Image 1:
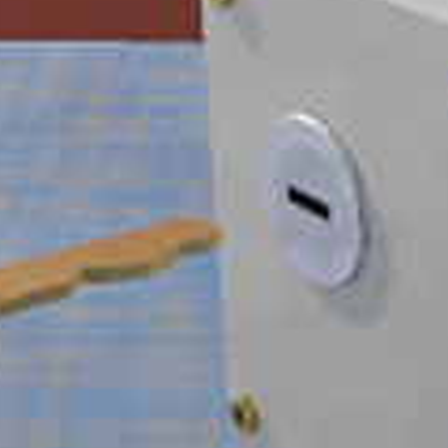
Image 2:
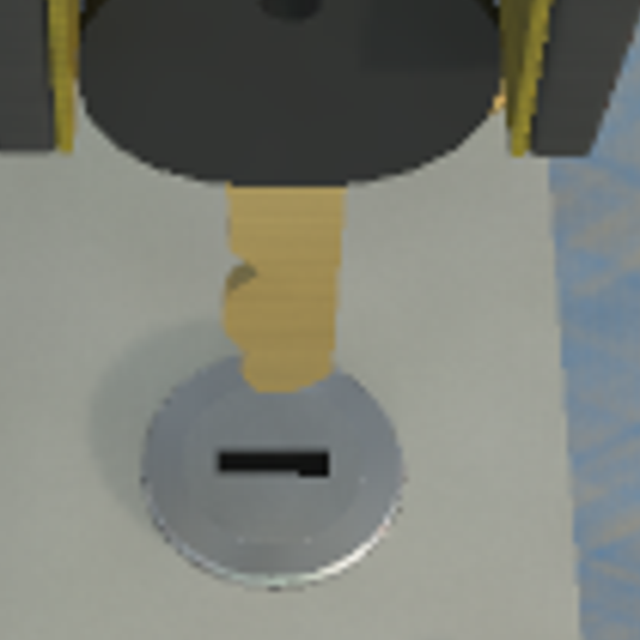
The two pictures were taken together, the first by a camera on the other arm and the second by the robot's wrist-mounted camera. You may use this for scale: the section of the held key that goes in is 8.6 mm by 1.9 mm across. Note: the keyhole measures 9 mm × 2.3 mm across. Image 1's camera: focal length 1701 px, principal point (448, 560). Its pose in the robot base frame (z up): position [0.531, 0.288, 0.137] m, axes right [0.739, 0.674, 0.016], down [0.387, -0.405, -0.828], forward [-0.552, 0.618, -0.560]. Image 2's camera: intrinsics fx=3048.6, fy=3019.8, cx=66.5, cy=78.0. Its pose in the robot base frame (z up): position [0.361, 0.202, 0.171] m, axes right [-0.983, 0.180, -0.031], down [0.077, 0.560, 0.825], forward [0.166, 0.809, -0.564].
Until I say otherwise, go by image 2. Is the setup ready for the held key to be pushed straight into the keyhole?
Yes. It's lined up and straight, so guide it straight in.
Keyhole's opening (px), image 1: (309, 203)
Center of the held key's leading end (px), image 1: (216, 231)
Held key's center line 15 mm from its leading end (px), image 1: (103, 263)
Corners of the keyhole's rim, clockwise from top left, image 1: (287, 183), (330, 206), (331, 224), (288, 200)
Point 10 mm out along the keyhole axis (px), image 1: (239, 223)
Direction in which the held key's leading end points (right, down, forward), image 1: [0.77, -0.34, 0.53]
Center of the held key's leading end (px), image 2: (274, 382)
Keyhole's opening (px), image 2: (272, 462)
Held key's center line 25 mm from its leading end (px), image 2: (281, 212)
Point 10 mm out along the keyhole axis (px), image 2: (275, 404)
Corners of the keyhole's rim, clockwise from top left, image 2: (216, 449), (328, 450), (328, 476), (216, 474)
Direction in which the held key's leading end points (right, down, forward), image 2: [0.04, 0.57, 0.82]
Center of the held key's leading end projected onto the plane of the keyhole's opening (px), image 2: (270, 461)
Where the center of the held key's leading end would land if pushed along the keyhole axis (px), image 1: (310, 204)
